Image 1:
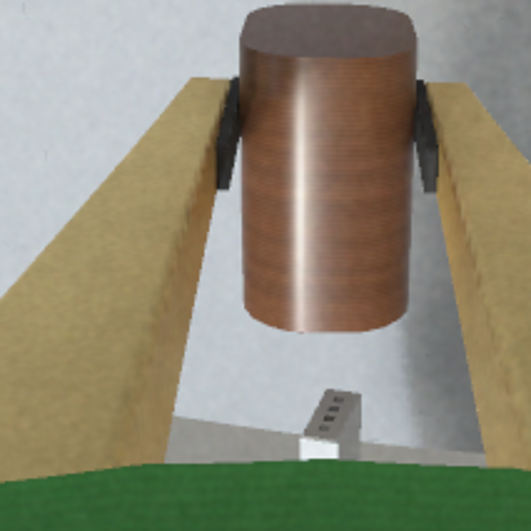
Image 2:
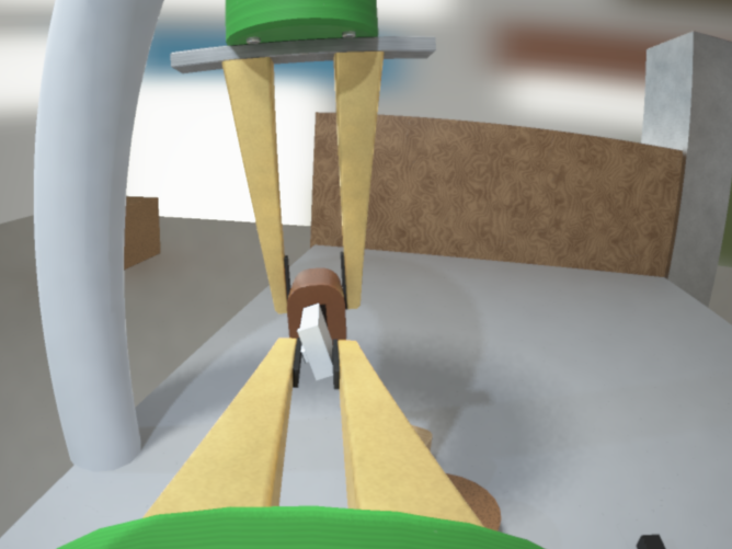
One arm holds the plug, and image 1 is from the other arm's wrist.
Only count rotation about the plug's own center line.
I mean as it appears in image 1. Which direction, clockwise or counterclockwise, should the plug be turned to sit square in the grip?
Counterclockwise

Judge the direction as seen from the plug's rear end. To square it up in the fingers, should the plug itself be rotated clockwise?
Yes
